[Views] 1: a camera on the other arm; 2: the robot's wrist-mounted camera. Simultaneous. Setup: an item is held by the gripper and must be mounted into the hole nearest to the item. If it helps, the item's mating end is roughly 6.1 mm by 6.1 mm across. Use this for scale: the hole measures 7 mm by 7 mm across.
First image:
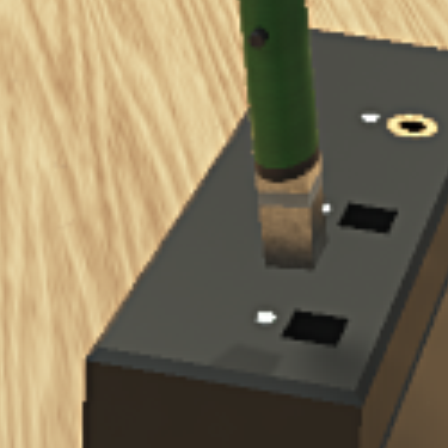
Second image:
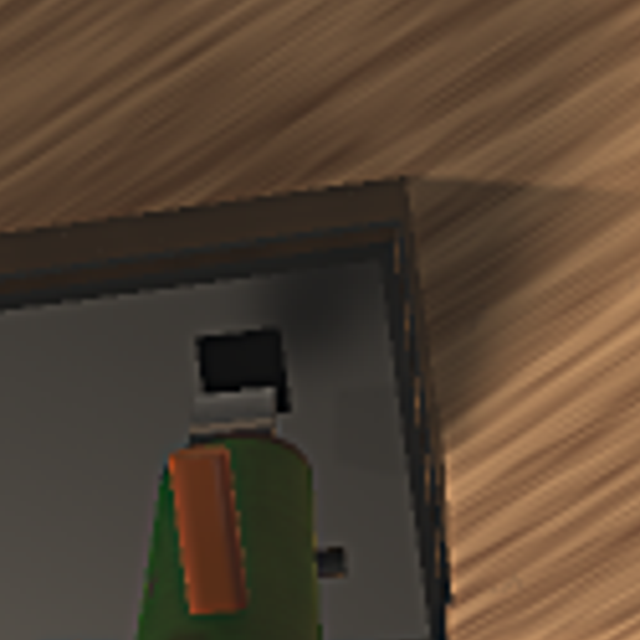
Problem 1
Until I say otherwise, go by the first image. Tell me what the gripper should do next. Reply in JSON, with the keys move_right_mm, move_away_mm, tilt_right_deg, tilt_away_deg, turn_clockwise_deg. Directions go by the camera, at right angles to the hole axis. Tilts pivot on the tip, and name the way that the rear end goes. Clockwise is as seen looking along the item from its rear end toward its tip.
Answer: {"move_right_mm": 2.8, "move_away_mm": -0.5, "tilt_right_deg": 8, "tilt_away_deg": 1, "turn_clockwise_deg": -1}

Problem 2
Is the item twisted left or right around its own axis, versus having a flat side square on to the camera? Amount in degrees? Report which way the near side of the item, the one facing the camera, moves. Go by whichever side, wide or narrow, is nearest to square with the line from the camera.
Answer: Can't tell exactly from this view: somewhere between 28 deg left and 5 deg right. I'd look again from closer, or from another side.
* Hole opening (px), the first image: (315, 328)
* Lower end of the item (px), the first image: (296, 256)
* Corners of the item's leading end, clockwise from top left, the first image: (279, 242), (327, 245), (314, 270), (265, 267)
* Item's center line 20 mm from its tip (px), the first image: (282, 108)
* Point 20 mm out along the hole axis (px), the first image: (325, 182)
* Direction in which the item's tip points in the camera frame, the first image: [0.03, 0.89, 0.46]
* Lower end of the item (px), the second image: (239, 428)
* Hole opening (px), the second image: (243, 374)
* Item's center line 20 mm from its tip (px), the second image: (234, 512)
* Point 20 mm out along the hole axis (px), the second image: (221, 414)
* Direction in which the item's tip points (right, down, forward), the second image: [0.06, -0.24, 0.97]
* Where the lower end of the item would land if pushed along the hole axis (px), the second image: (248, 408)
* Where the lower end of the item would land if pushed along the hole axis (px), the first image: (292, 324)
